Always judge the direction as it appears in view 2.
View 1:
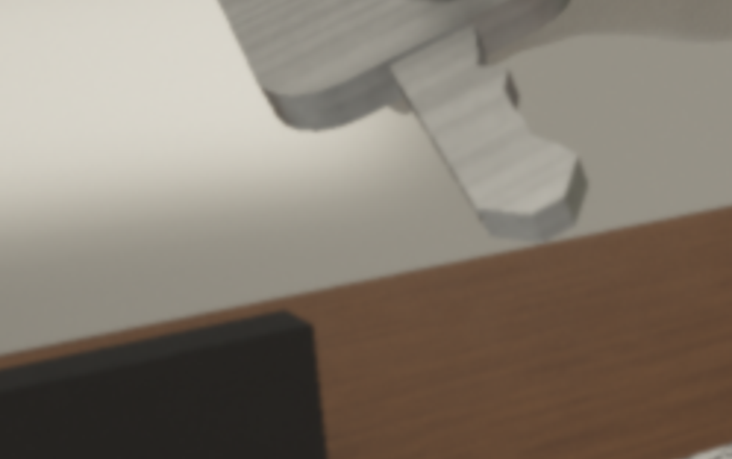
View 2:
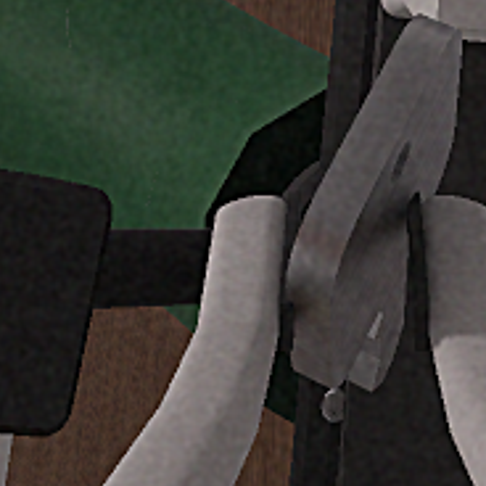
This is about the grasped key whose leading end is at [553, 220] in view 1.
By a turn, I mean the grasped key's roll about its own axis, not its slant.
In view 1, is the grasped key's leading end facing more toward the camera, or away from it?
toward

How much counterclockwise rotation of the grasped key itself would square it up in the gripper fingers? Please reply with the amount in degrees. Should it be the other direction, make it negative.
26

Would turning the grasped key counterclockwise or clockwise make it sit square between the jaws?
counterclockwise
